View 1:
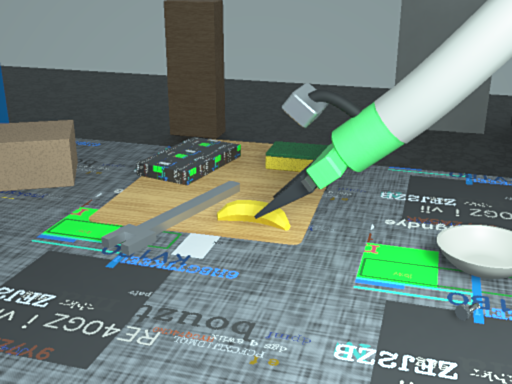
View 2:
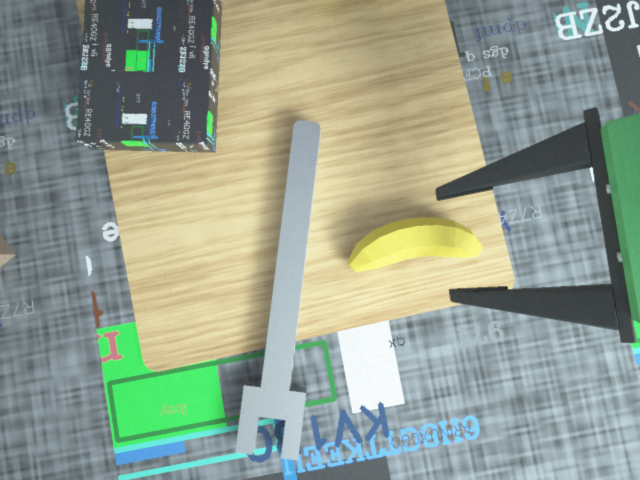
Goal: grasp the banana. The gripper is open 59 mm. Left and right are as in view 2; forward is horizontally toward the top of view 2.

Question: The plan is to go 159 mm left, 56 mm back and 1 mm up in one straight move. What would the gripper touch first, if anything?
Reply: Nothing
